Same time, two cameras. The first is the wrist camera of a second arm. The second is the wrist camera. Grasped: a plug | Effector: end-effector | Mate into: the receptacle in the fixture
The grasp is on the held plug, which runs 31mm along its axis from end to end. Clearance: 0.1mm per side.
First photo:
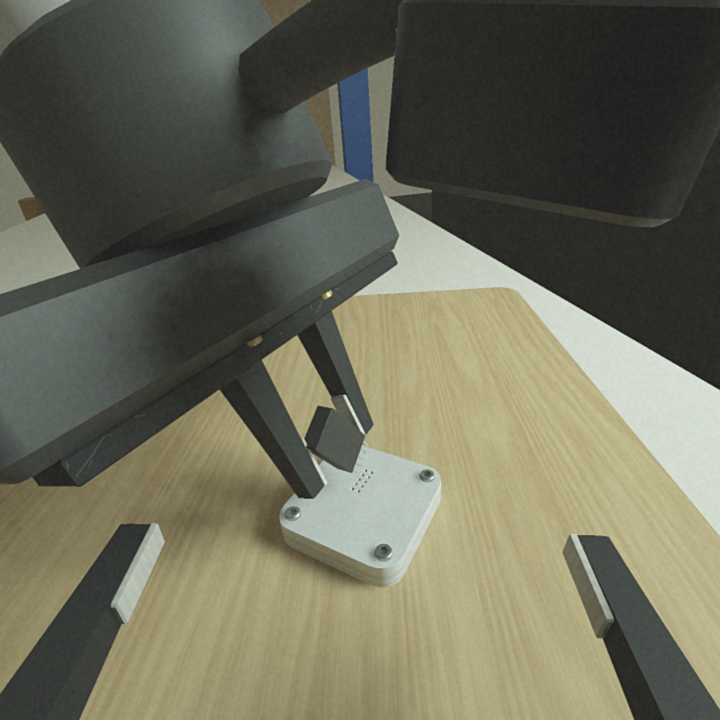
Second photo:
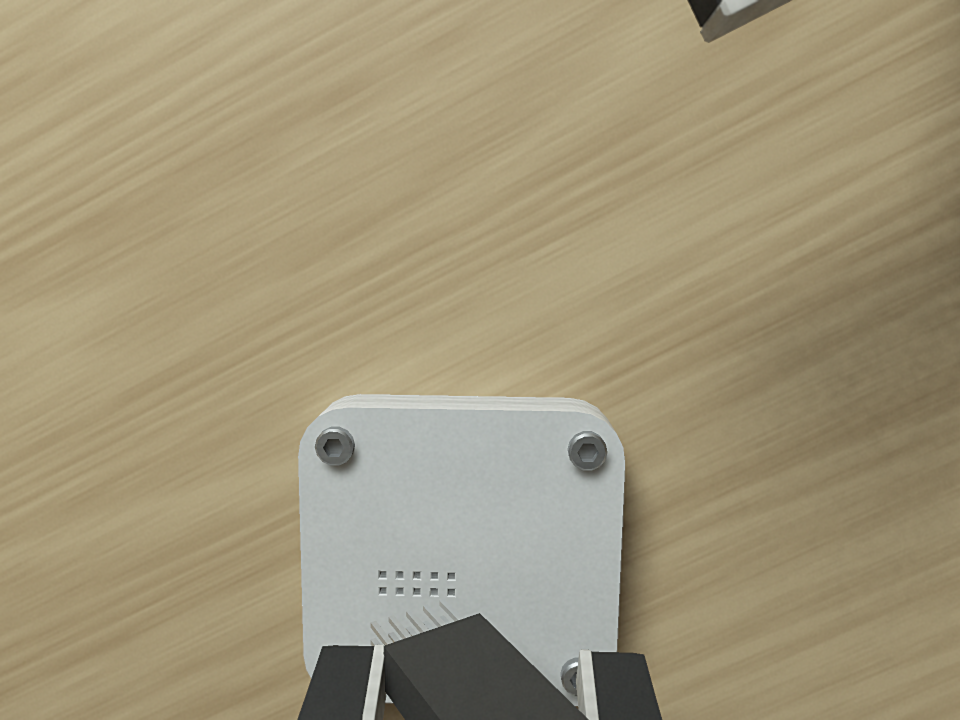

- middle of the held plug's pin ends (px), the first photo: [360, 458]
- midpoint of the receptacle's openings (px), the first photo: [362, 480]
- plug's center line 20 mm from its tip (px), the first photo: [333, 439]
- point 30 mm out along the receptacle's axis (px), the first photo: [356, 414]
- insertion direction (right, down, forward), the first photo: [0.07, 0.87, 0.49]
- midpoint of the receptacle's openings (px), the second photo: [417, 584]
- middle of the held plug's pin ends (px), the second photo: [408, 621]
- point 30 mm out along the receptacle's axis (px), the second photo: [386, 710]
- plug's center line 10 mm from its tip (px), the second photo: [445, 664]
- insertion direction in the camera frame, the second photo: [0.03, -0.16, 0.99]
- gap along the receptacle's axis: 11 mm
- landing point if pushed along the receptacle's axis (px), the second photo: [417, 584]
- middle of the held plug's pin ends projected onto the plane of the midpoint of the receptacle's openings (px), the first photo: [362, 480]
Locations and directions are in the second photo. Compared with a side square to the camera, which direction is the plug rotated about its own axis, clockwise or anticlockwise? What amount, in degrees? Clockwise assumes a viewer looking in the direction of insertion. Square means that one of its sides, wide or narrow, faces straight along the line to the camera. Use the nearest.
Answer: 34° clockwise
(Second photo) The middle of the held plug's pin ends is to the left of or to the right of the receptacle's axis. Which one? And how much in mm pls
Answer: 0 mm
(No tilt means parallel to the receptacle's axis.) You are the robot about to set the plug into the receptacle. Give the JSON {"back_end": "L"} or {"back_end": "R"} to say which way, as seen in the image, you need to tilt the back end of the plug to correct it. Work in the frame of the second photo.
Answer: {"back_end": "L"}
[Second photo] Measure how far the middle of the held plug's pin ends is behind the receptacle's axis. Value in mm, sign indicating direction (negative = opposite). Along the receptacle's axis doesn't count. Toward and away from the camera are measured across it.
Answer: 0
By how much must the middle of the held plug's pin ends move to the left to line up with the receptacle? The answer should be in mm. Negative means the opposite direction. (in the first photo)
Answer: 0
